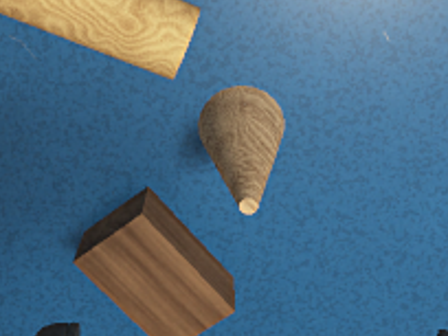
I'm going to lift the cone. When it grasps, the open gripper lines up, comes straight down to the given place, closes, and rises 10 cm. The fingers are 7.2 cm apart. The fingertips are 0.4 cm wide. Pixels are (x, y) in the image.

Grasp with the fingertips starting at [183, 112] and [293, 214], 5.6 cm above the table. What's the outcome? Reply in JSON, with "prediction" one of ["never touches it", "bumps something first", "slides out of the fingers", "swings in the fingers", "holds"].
{"prediction": "holds"}
